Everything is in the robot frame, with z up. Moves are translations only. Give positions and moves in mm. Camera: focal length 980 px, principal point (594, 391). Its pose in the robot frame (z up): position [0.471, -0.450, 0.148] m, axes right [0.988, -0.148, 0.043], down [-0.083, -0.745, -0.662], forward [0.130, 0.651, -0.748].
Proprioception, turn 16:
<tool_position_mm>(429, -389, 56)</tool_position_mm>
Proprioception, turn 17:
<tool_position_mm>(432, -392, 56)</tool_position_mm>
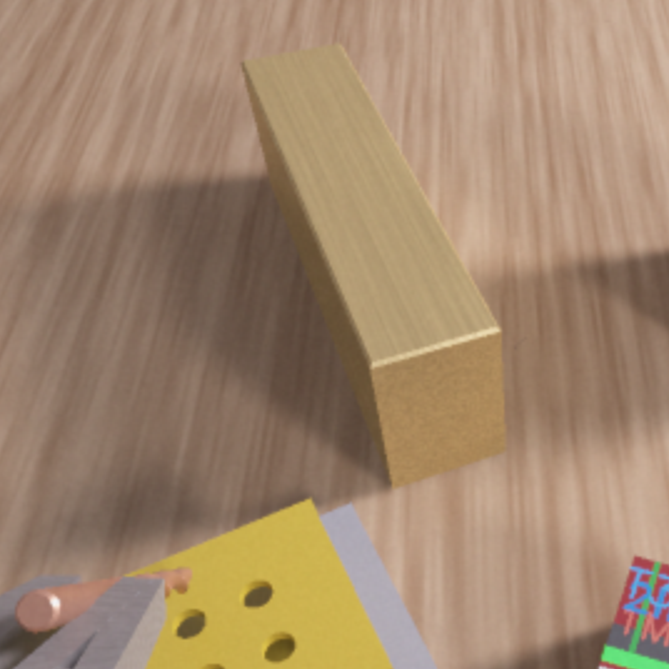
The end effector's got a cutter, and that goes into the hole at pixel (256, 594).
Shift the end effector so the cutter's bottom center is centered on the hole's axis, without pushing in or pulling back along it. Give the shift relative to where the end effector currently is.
(9, -1, 0)
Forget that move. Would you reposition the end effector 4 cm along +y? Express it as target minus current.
(0, 40, 0)
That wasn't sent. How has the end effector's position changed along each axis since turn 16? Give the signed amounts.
(3, -3, 0)
